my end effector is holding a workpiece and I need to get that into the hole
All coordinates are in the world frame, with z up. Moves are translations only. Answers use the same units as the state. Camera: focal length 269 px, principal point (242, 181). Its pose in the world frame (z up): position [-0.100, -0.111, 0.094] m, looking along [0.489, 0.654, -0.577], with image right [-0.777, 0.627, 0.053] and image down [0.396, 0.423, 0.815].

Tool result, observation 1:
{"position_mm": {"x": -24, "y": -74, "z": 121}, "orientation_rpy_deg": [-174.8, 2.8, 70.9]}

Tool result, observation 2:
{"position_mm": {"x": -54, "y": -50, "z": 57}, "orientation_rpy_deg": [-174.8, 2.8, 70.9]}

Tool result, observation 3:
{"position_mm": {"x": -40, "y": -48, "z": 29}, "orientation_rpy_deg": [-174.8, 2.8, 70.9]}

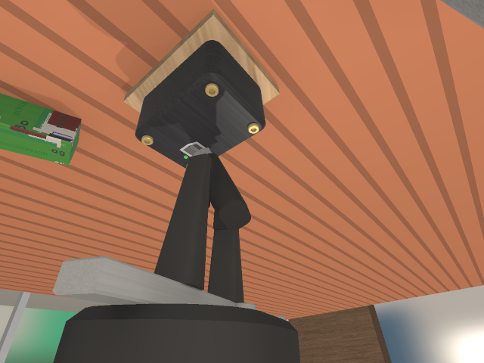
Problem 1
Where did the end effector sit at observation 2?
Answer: {"x": -54, "y": -50, "z": 57}

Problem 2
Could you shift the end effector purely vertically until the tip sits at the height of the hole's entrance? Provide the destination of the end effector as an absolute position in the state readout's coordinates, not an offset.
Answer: {"x": -40, "y": -48, "z": 25}

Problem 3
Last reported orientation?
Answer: [-174.8, 2.8, 70.9]

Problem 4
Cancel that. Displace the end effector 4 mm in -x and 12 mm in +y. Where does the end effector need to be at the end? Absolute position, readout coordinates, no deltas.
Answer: {"x": -44, "y": -36, "z": 29}
